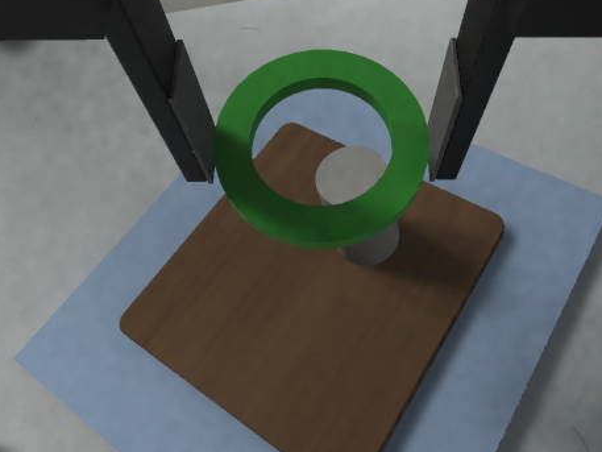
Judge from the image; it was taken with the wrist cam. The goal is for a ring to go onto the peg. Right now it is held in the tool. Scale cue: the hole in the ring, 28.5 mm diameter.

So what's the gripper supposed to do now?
Tilt the ring's upper end 6 deg to the left and 12 deg away from the viewer, pivoting on its leading end. Move the ring 5.0 mm to the right and 18.0 mm away from the viewer. Then push it straight on.

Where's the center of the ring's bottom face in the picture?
x=322, y=148

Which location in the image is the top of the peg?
x=351, y=175

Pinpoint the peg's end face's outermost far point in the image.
x=343, y=147

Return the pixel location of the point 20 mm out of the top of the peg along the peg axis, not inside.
x=340, y=130

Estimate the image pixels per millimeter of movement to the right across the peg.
3.7

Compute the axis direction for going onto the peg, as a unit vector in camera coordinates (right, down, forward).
[0.14, 0.60, 0.79]

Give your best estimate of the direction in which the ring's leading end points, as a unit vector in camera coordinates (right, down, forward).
[-0.01, 0.46, 0.89]

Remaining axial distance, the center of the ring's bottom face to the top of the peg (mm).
38.5 mm

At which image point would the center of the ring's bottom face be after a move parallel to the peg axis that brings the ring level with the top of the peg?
x=349, y=237
